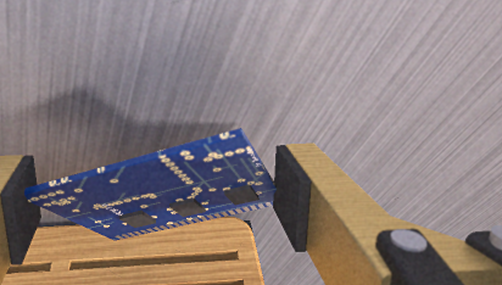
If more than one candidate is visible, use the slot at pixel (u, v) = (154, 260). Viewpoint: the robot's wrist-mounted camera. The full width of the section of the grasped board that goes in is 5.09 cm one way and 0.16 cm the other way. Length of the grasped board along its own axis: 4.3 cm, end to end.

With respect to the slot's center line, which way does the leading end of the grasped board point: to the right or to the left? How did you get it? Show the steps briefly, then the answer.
Leading end at (194, 220)
30 mm back along its center line: (148, 186)
If it were straight, that would be at (199, 153)
The difference has a component of 50.1 px to the left
At about 4.36 px/mm, that's 50.1 / 4.36 = 11.5 mm
Its rear end leans asin(11.5 / 30) = 23° that way, so its leading end points to the right
Final answer: Right
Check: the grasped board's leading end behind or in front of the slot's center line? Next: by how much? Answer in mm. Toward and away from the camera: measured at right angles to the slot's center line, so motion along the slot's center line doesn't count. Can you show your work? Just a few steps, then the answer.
Leading end at (194, 220), slot at (154, 260)
Gap along the axis ≈ 19.8 mm
Pushed straight in, it lands at (191, 253)
Its miss has a component of 7.5 px away from the viewer
Scale that way ≈ 3.12 px/mm
Offset = 7.5 / 3.12 = 2.4 mm
Final answer: Behind, 2.4 mm
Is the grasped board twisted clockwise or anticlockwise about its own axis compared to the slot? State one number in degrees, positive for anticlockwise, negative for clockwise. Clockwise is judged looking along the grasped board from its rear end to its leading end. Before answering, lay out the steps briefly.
Across its leading end, its midline runs from (116, 237) to (282, 200)
Matched to the slot, that would run from (116, 239) to (282, 199)
So it's rolled about 1° clockwise
Final answer: -1
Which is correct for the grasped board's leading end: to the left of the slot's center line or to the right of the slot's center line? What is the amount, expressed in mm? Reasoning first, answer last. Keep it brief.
Leading end at (194, 220), slot at (154, 260)
Gap along the axis ≈ 19.8 mm
Pushed straight in, it lands at (191, 253)
Its miss has a component of 37.6 px to the right
Scale that way ≈ 3.22 px/mm
Offset = 37.6 / 3.22 = 11.7 mm
Final answer: Right, 11.7 mm
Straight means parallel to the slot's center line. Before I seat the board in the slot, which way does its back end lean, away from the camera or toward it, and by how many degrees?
Toward the camera, by 15 degrees.
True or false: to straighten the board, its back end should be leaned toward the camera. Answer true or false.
false
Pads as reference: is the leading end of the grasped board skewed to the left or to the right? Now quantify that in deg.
Right, 24°
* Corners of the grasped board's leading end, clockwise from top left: (116, 235), (281, 198), (283, 203), (116, 240)
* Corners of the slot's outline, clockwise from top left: (70, 260), (237, 250), (238, 259), (69, 269)
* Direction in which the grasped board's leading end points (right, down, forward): [0.41, 0.49, 0.77]
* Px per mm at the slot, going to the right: 3.2
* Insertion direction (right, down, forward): [0.02, 0.73, 0.69]
